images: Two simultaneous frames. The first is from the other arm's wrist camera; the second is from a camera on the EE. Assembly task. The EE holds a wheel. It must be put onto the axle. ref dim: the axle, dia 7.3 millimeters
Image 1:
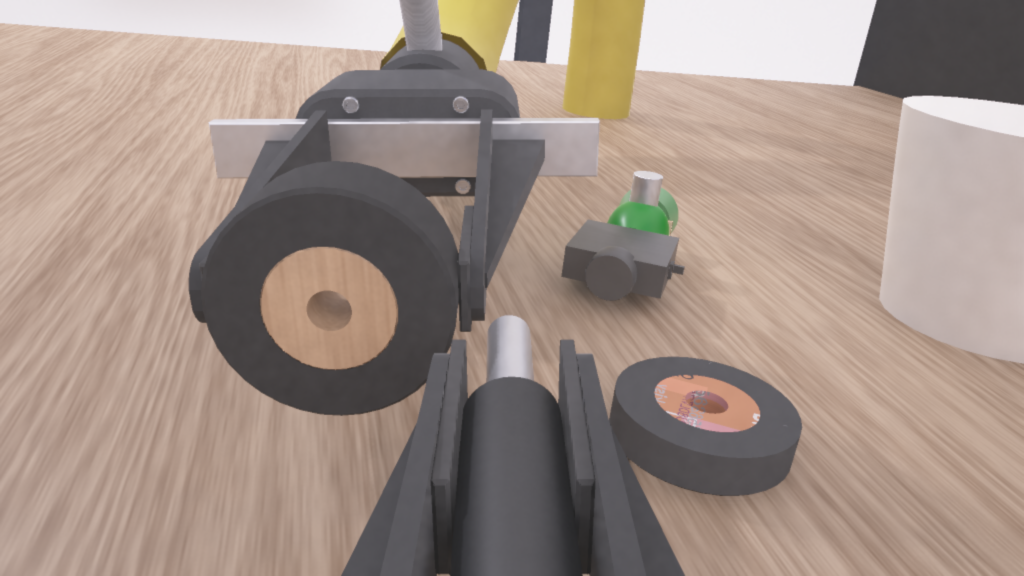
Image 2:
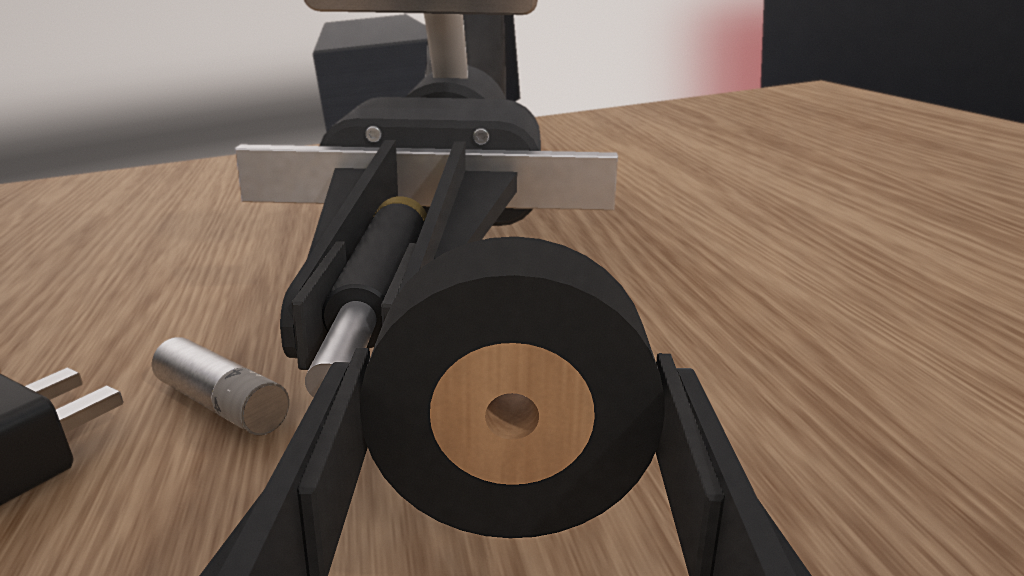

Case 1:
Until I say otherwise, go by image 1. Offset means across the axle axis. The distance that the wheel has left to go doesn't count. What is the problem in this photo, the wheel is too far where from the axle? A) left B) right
A
